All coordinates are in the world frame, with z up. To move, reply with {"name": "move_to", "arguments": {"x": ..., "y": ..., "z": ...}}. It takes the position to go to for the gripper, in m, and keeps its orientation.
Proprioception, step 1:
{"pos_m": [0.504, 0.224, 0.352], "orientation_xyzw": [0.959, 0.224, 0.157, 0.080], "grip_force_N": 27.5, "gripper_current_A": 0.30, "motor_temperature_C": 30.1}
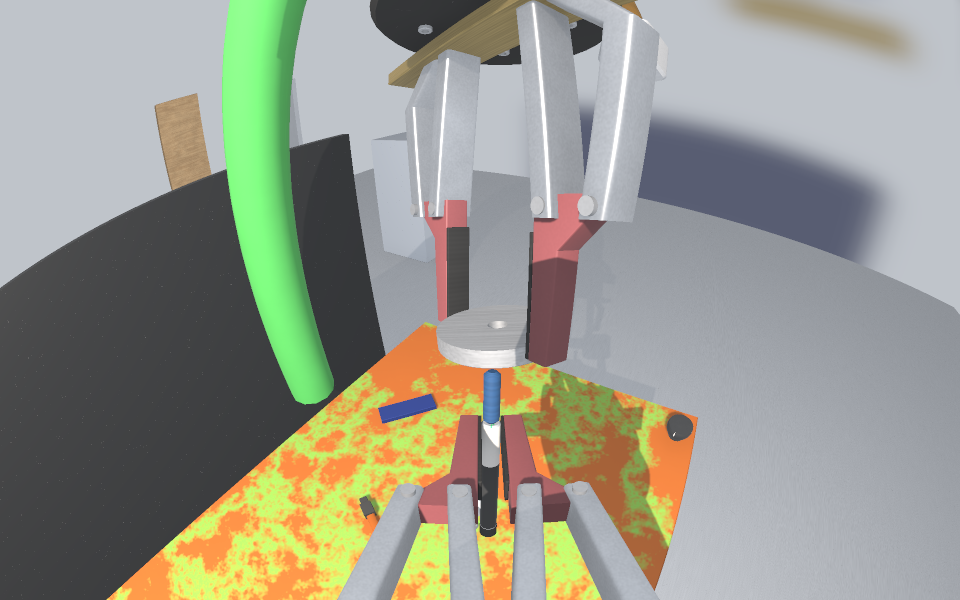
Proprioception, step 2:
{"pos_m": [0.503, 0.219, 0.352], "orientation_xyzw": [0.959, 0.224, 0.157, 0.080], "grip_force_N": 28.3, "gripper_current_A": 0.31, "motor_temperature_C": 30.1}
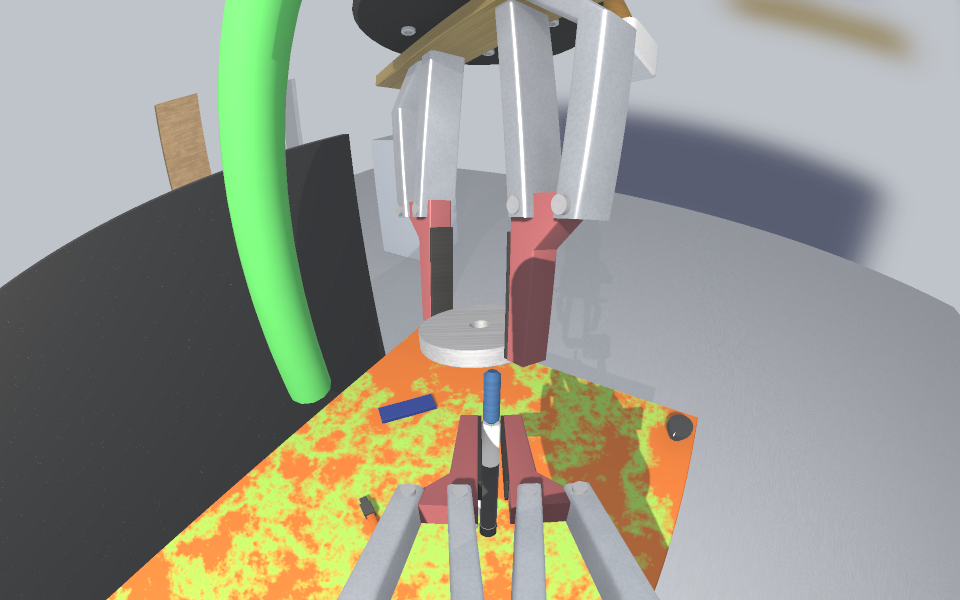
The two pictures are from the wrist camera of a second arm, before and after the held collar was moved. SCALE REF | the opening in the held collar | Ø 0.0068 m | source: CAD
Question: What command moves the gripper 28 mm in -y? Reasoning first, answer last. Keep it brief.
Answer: Now at [0.503, 0.219, 0.352]
Move by [0.000, -0.028, 0.000]
x: 0.503 + 0.000 = 0.503
y: 0.219 - 0.028 = 0.191
z: 0.352 + 0.000 = 0.352
So: {"name": "move_to", "arguments": {"x": 0.503, "y": 0.191, "z": 0.352}}

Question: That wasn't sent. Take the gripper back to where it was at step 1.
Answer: {"name": "move_to", "arguments": {"x": 0.504, "y": 0.224, "z": 0.352}}
